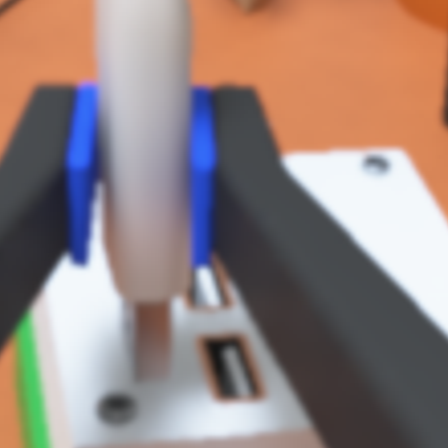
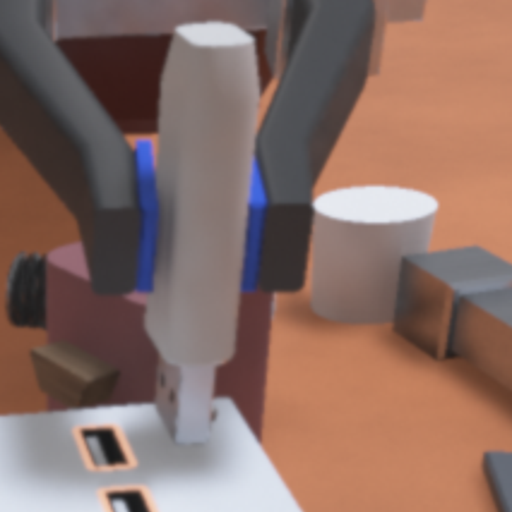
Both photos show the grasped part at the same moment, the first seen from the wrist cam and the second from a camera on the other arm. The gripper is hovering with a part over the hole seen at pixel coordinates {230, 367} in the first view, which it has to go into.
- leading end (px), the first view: (145, 351)
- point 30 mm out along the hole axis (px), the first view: (241, 146)
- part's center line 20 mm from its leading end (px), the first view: (144, 205)
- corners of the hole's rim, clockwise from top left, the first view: (201, 339), (239, 336), (260, 396), (220, 399)
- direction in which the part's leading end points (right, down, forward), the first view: [0.00, 0.91, 0.42]
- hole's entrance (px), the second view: (103, 446)
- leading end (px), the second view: (181, 425)
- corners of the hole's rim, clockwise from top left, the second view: (78, 429), (112, 426), (129, 465), (94, 467)
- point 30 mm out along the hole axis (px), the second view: (109, 236)
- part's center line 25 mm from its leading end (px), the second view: (195, 248)
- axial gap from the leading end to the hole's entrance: 3 mm
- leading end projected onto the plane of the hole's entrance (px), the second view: (180, 443)
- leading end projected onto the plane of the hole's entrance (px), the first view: (145, 370)

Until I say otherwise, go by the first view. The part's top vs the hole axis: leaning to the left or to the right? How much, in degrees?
1° left

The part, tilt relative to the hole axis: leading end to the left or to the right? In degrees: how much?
1° right

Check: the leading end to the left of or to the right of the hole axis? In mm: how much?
10 mm left

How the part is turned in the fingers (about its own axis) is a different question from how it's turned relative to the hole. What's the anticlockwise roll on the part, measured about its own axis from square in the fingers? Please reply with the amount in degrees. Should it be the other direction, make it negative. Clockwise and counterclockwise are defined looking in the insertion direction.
10

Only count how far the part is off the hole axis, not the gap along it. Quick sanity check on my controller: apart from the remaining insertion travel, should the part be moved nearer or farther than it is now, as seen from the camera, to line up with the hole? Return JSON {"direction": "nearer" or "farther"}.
{"direction": "farther"}

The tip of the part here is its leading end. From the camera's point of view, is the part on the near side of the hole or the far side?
The near side.

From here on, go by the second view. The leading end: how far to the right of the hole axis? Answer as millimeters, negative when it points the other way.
10

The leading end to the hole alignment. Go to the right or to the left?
left

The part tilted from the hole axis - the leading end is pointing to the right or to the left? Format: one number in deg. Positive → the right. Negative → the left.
-1
